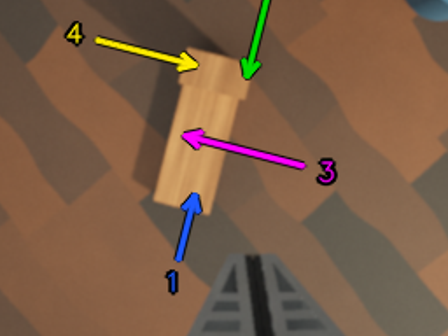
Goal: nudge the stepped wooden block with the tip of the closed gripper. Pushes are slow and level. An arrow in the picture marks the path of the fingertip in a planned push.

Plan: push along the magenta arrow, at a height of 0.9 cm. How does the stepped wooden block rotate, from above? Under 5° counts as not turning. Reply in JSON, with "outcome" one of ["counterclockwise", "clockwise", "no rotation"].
{"outcome": "clockwise"}

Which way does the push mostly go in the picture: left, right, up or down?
left

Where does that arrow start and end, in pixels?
From (302, 165) to (185, 135)
